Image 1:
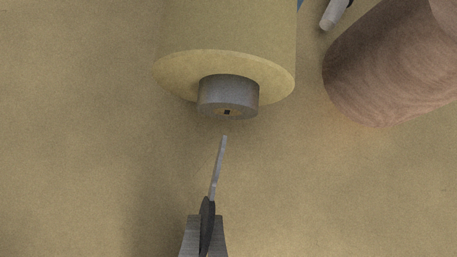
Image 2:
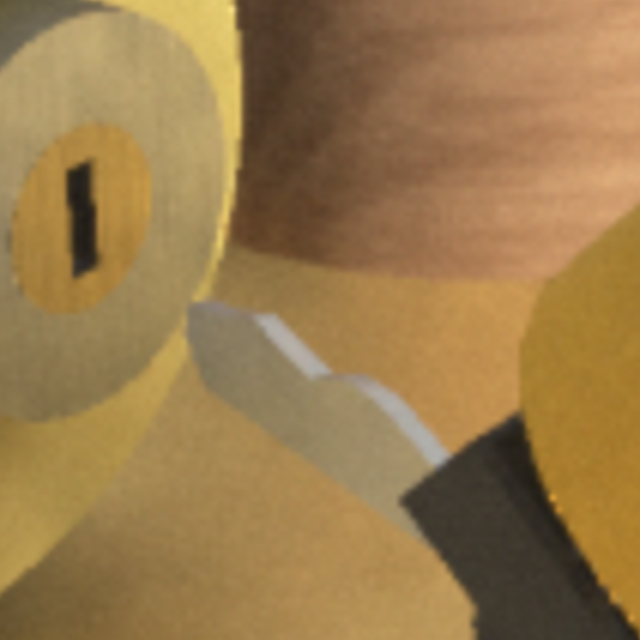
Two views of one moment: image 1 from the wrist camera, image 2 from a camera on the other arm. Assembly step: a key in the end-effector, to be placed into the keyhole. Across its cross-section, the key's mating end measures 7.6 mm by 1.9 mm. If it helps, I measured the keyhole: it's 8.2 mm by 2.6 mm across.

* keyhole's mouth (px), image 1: [227, 112]
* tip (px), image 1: [224, 135]
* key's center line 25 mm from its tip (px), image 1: [212, 187]
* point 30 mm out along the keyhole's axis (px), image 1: [221, 177]
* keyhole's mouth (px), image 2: [81, 219]
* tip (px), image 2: [197, 315]
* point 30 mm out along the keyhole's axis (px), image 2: [418, 341]
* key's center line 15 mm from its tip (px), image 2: [343, 418]
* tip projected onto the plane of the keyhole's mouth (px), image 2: [87, 274]
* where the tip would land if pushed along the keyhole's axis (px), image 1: [226, 114]
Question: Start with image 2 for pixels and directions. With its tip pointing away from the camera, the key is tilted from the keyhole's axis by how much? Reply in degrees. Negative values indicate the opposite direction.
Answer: 2
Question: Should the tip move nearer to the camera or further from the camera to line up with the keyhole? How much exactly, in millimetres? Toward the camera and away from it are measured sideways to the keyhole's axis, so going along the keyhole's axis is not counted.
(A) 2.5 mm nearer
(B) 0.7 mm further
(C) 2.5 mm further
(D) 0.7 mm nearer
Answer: A
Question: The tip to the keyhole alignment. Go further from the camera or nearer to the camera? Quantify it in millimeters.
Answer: 2.5 mm nearer
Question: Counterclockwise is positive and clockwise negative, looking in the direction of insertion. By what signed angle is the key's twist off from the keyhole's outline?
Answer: -9°
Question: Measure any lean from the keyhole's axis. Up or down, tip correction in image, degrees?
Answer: Down 11°
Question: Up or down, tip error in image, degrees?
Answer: Up 11°
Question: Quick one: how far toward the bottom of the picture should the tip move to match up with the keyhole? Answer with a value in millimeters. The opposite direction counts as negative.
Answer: -3.4
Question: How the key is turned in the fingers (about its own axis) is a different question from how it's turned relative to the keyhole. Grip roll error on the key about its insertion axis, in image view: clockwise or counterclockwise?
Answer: clockwise
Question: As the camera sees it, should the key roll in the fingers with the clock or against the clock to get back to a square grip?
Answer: against the clock
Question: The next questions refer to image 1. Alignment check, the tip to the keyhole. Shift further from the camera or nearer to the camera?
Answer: nearer
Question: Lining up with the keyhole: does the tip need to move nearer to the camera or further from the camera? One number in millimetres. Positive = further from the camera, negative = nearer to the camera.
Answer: -4.3
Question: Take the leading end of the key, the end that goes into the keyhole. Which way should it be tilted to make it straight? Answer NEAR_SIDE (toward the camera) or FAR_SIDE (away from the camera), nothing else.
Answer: FAR_SIDE
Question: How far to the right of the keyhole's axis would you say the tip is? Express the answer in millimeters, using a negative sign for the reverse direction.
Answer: 0.0
